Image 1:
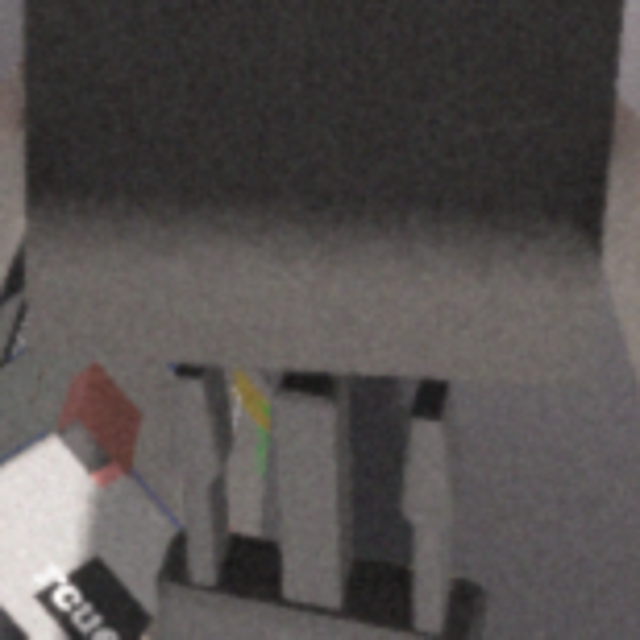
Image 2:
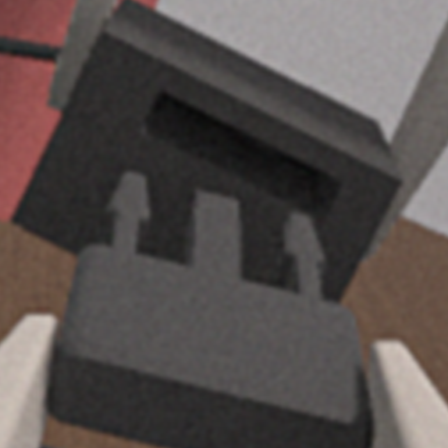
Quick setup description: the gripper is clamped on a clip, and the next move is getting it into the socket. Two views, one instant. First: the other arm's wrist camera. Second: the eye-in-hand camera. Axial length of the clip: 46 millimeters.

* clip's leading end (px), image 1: (311, 374)
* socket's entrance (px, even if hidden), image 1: (327, 318)
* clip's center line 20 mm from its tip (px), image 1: (317, 550)
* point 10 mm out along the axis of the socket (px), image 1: (322, 423)
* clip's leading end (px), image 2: (212, 214)
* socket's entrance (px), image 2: (241, 156)
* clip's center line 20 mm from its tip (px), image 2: (211, 290)
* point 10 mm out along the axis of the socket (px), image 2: (241, 177)
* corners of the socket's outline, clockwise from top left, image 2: (159, 88), (344, 181), (322, 224), (138, 131)
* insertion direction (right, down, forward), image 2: [0.08, -0.08, 0.99]
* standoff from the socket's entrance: 10 mm
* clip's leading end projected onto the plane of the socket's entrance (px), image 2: (214, 192)
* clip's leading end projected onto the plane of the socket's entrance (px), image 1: (315, 273)
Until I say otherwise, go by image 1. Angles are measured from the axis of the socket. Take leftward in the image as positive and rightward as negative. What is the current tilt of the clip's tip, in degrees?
4°
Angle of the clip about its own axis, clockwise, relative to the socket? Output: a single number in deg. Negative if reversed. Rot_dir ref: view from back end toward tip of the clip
-12
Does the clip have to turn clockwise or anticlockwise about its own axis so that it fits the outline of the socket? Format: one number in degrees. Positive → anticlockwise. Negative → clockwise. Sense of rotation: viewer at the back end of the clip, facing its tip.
-12
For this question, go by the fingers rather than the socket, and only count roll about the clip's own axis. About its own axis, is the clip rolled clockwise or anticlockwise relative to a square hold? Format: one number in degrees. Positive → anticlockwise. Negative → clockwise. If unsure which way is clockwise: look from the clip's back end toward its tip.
-11
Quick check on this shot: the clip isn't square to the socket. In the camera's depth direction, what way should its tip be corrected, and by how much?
Away from the camera, 6°
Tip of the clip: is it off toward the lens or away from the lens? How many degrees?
Toward the lens, 6°
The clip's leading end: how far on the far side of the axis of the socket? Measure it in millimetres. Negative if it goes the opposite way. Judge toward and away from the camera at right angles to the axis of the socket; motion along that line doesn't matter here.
6
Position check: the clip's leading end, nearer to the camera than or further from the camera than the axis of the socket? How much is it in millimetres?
6 mm further
